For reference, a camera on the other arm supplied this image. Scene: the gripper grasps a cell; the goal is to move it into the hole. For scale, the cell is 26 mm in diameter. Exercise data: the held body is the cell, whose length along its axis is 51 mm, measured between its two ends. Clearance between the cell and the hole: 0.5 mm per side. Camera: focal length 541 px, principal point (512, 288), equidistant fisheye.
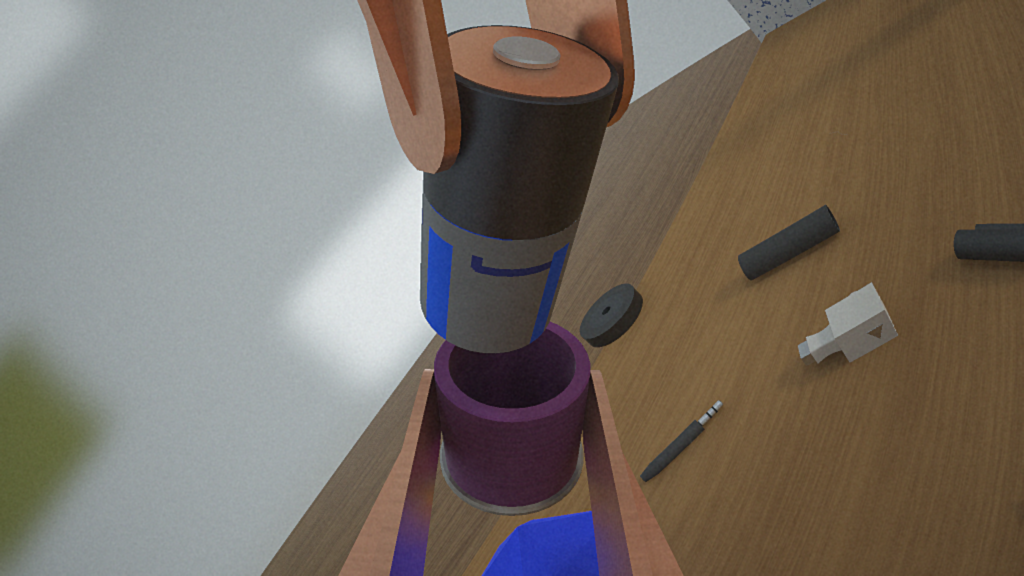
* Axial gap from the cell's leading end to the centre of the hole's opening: 15.8 mm
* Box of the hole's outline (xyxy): [448, 322, 575, 408]

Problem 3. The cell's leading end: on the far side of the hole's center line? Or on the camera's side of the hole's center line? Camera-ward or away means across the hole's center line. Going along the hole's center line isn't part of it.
Far side
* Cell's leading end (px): (486, 299)

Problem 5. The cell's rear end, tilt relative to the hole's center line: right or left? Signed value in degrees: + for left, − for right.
-7

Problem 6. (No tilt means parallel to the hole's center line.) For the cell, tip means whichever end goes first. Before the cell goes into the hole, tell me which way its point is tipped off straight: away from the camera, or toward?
Away

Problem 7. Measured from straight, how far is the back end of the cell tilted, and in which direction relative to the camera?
13°, toward the camera
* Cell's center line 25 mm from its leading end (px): (502, 198)
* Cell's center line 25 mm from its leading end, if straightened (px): (483, 180)
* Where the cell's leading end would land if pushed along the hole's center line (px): (488, 359)
